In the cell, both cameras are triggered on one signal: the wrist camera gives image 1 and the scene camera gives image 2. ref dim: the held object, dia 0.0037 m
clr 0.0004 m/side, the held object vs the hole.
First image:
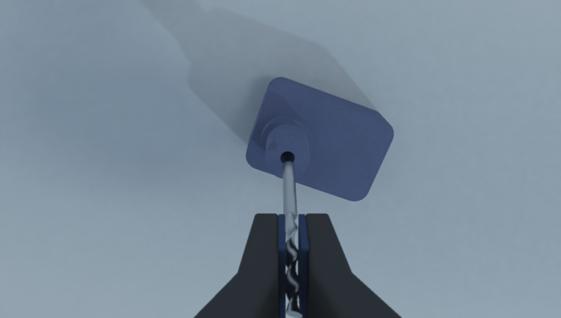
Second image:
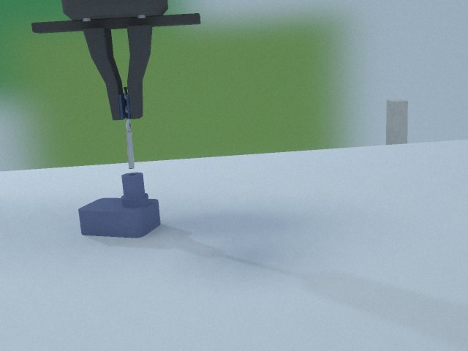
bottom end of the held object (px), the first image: (288,165)
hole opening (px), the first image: (287,158)
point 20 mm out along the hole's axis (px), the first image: (288,182)
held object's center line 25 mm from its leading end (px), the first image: (290,218)
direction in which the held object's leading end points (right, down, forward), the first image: [-0.01, -0.53, 0.85]
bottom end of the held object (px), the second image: (131,168)
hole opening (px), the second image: (132,174)
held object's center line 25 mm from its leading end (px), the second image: (128,131)
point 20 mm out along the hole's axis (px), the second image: (129,145)
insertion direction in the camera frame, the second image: [0.06, 0.97, 0.22]
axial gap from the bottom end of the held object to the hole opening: 4 mm
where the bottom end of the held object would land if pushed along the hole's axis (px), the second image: (132,174)
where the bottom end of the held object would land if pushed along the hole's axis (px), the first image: (288,161)
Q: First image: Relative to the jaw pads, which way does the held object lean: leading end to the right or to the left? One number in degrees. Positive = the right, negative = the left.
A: 0
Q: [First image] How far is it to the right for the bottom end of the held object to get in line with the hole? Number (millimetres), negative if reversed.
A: 0
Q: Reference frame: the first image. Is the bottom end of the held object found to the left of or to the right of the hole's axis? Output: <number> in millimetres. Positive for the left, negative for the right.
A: 0
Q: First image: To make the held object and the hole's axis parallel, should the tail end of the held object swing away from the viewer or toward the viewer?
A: toward
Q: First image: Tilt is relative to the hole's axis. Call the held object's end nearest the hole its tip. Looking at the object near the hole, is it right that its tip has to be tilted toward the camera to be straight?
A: No
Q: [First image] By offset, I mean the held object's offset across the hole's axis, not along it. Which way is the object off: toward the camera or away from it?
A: Away from the camera, 1 mm.
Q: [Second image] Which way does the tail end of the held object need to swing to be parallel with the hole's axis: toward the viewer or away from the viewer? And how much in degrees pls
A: 13 degrees toward
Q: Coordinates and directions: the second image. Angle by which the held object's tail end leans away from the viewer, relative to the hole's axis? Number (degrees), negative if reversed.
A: +13
